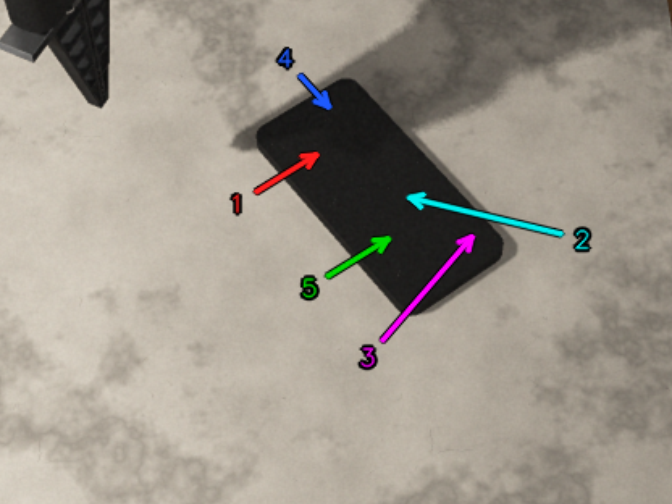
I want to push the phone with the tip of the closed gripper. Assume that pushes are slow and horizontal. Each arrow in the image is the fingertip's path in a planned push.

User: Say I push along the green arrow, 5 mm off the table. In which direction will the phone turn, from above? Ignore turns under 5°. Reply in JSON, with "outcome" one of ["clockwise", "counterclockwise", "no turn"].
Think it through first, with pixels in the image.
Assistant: The push goes from (328, 276) to (387, 239).
In the image, it goes mostly right.
The center of mass is at (377, 192).
The push's line passes below the center of mass.
Pushing right, below the center of mass, turns it counterclockwise.
Answer: {"outcome": "counterclockwise"}
